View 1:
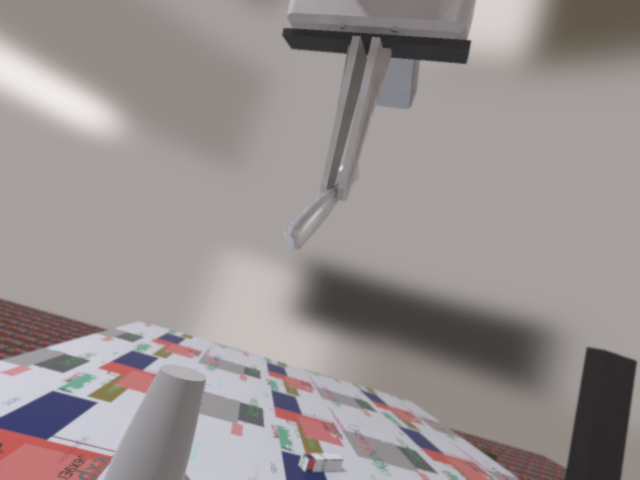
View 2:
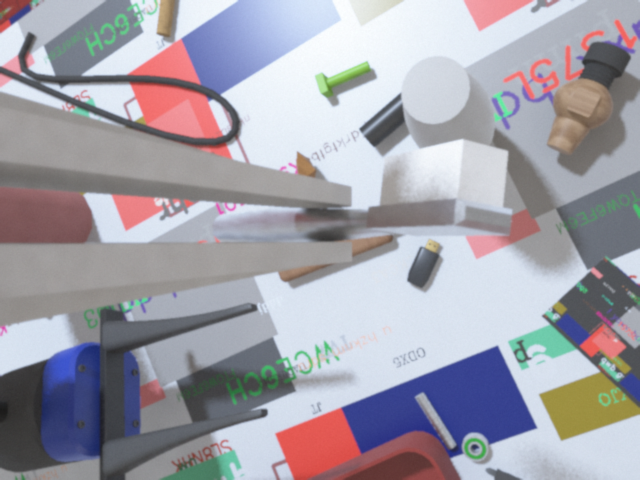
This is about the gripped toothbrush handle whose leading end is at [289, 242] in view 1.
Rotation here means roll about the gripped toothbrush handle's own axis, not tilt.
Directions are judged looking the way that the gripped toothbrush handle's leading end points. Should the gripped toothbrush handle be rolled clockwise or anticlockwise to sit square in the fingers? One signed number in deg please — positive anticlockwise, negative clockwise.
7
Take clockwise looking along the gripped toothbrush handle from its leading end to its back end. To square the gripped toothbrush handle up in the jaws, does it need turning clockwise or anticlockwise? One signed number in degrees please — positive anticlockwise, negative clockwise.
-7
